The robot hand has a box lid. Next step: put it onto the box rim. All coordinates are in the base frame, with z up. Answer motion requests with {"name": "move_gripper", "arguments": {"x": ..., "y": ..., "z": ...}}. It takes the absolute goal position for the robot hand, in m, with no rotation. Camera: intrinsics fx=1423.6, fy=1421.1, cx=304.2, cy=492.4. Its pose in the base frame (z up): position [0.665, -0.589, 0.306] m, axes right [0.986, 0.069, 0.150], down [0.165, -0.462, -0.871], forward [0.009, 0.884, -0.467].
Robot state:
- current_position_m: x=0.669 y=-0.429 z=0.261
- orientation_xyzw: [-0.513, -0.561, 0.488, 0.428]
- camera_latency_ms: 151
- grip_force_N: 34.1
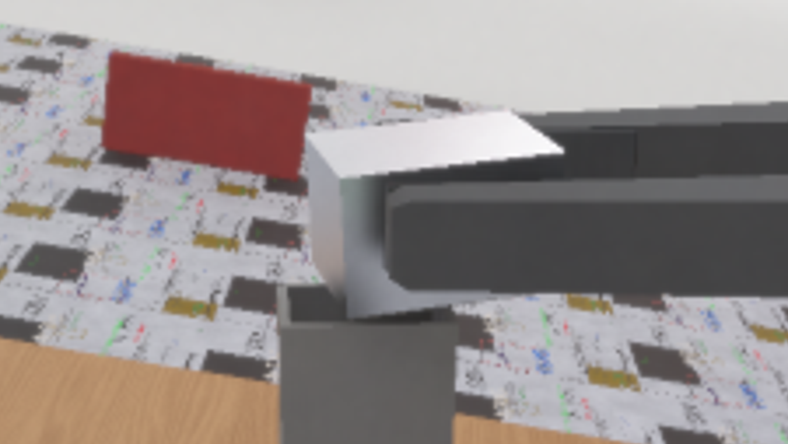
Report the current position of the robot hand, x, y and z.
x=0.669 y=-0.429 z=0.261
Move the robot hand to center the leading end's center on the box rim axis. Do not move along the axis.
{"name": "move_gripper", "arguments": {"x": 0.661, "y": -0.431, "z": 0.260}}
